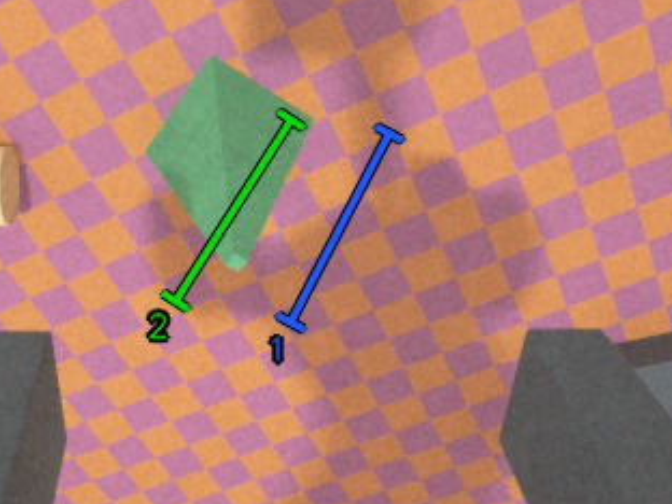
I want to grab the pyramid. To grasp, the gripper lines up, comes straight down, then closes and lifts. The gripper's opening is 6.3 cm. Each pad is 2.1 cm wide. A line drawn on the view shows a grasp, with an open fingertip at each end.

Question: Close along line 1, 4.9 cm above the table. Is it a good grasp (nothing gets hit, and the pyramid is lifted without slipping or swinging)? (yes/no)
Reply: no
